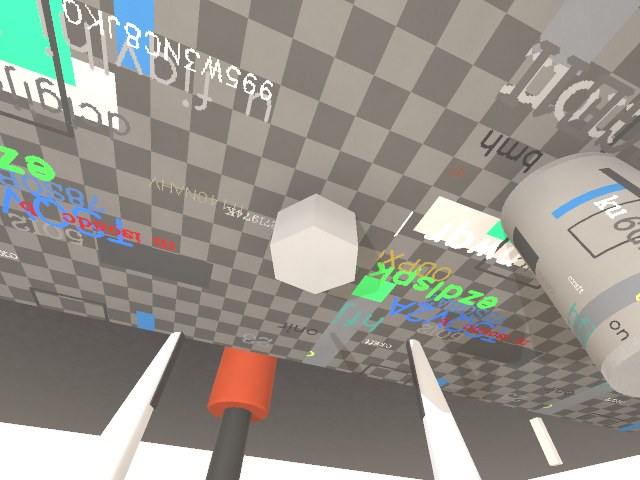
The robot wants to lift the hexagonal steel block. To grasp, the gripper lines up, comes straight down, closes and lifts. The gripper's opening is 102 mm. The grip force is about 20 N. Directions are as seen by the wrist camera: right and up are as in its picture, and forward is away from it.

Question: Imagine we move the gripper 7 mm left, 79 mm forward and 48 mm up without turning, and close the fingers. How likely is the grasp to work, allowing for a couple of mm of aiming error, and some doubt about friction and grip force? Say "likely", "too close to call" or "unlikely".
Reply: likely
